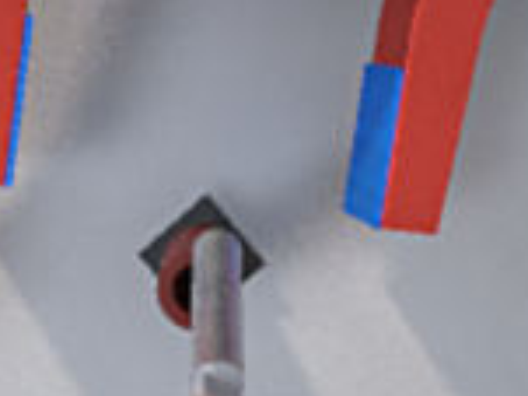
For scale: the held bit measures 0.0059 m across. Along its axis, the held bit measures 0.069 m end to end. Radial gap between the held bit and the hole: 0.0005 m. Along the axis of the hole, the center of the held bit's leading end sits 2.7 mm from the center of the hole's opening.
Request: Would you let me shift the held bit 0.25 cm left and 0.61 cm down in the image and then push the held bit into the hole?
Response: No. Swing the held bit's rear end 21 deg up in the image, pivoting on its leading end. Then make that move, and push it straight in.
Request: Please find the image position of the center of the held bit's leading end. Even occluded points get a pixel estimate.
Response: (217, 247)
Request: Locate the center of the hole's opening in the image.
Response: (198, 290)
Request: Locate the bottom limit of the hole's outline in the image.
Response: (198, 315)
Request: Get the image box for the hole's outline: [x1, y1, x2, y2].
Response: [172, 264, 224, 315]
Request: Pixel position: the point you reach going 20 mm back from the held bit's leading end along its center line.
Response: (217, 331)
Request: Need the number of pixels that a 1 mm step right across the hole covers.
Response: 7.6
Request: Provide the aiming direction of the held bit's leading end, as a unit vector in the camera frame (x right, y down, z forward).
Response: [0.00, -0.42, 0.91]
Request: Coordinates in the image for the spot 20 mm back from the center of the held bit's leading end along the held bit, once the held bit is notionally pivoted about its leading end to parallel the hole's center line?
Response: (217, 272)
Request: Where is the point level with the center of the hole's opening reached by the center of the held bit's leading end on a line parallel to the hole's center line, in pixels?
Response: (217, 244)
